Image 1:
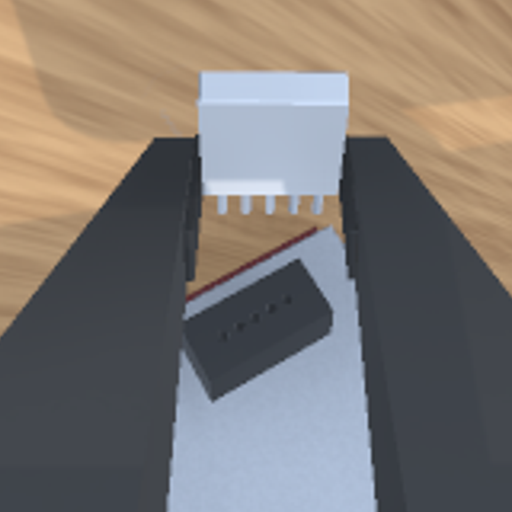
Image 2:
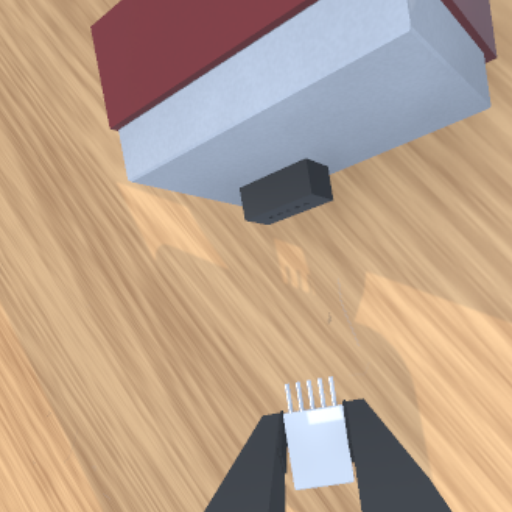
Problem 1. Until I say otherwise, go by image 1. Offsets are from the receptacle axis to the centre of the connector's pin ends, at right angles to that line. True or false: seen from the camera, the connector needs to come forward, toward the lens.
False
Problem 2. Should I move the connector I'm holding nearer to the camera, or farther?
I should move it farther.
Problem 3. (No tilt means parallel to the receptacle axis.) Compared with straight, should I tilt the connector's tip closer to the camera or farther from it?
Closer to the camera.
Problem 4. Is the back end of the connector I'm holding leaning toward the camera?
Yes.
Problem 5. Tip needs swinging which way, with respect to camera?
Toward the camera.
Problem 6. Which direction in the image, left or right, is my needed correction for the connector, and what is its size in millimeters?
Left, 1.6 mm
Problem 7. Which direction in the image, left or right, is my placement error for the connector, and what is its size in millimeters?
Right, 1.6 mm
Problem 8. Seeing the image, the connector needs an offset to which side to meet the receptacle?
The left
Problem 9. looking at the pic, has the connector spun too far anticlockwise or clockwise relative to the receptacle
clockwise
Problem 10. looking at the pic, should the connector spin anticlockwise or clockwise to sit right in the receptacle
anticlockwise
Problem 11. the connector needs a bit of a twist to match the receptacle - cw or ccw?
ccw
